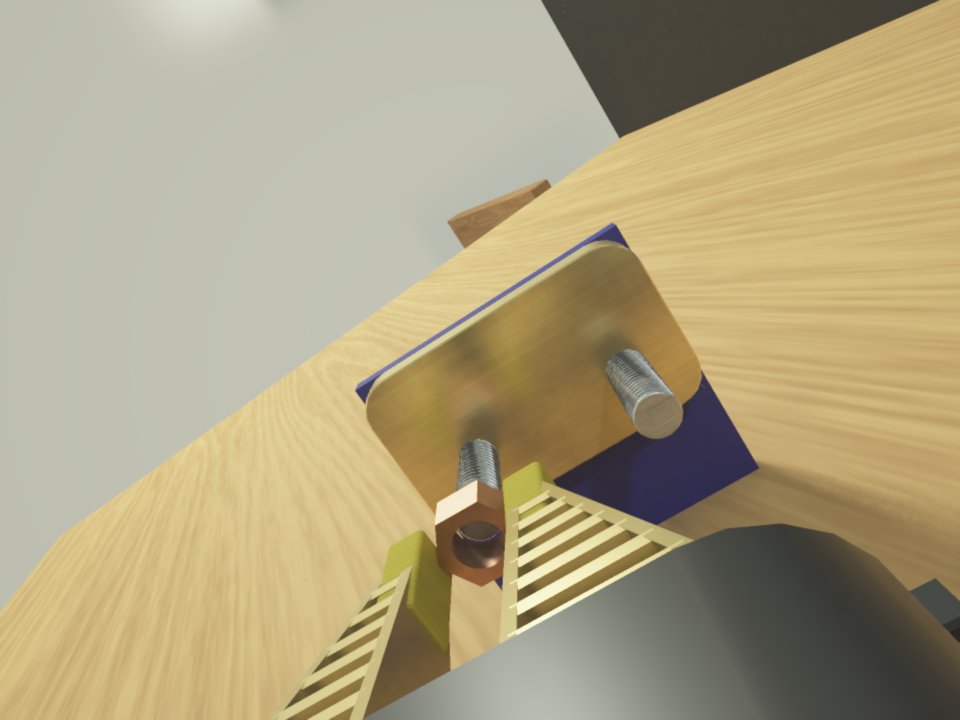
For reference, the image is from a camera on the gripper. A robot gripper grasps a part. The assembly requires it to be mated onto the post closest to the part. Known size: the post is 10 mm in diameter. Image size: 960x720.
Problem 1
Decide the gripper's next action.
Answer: It's lined up and straight, so guide it straight on.
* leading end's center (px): [479, 521]
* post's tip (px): [479, 520]
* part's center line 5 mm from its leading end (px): [479, 534]
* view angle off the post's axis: 28.9 degrees
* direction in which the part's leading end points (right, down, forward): [0.01, -0.31, 0.95]
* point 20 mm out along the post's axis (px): [479, 577]
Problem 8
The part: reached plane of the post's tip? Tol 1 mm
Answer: yes
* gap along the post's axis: 0.4 mm
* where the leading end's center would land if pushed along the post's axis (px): [479, 520]
